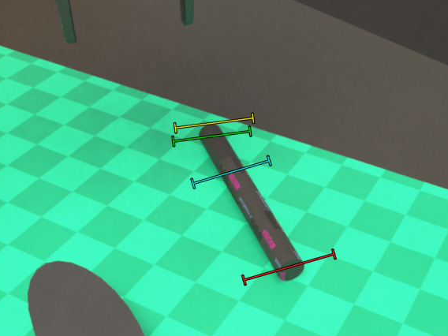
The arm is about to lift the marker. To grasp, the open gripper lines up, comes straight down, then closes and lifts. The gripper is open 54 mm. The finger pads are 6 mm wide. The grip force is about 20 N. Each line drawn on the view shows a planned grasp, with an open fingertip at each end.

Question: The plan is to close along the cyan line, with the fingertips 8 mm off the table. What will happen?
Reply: It's held firmly, and lifts cleanly.
